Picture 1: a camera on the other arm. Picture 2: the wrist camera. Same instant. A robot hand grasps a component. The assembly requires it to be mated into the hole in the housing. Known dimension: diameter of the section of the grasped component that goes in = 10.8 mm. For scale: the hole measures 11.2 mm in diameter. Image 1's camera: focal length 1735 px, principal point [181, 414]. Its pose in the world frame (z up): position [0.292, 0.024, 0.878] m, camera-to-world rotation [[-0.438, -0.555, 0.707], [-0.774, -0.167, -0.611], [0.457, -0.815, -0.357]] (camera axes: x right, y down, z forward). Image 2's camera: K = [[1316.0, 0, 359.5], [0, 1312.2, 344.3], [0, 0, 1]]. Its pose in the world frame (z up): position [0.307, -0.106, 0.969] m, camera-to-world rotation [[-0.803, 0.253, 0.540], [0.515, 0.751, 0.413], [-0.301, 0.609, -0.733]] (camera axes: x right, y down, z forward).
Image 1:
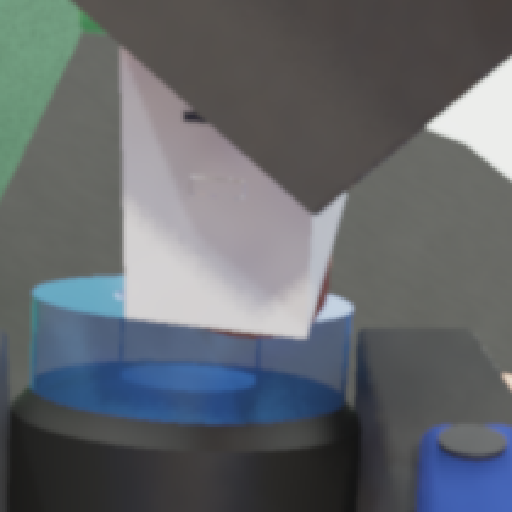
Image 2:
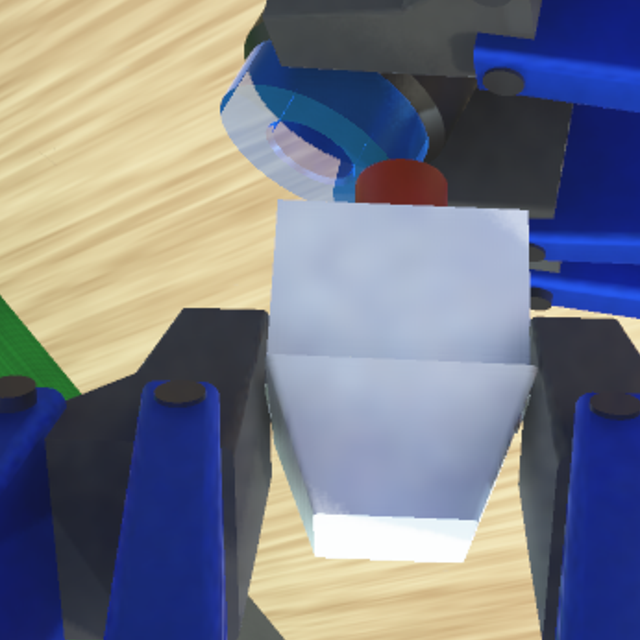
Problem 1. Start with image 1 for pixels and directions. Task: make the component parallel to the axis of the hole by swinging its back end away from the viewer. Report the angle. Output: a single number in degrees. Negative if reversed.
24

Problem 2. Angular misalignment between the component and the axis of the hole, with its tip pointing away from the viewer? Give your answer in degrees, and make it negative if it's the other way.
24

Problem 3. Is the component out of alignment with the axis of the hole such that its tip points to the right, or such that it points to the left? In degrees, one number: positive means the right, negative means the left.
2

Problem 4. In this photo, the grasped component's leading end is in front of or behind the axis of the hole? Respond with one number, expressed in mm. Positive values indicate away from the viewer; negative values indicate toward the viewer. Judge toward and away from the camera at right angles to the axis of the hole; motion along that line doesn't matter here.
-14.3

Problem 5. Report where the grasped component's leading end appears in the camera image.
[251, 298]

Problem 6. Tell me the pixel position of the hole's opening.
[192, 298]

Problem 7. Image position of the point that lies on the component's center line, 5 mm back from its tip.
[253, 237]

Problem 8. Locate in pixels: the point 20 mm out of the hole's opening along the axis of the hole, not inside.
[205, 41]

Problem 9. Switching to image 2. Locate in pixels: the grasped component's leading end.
[401, 182]

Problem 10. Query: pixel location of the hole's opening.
[310, 153]

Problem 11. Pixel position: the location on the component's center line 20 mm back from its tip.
[397, 336]

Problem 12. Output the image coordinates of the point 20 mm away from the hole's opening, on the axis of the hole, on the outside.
[234, 283]

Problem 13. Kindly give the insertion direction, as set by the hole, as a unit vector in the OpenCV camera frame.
[0.44, -0.83, 0.35]

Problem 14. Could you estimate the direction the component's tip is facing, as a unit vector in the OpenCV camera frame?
[0.04, -0.91, 0.42]

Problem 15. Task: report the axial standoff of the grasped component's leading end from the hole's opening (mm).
2.2

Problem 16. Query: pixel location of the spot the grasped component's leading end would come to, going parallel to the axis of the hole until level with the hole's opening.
[409, 167]

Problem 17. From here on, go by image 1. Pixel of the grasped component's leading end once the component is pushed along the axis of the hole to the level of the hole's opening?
[250, 329]

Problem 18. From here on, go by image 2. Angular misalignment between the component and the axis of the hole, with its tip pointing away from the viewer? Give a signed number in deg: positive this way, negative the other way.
8

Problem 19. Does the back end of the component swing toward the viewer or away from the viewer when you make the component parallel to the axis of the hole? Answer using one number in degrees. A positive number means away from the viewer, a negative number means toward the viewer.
8
